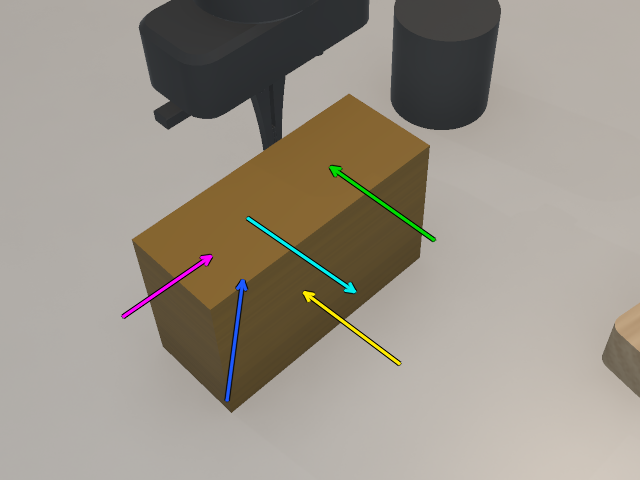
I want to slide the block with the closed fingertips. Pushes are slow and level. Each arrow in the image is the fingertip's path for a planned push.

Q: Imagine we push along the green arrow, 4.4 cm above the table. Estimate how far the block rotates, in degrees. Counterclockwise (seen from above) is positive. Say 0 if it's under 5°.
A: 31
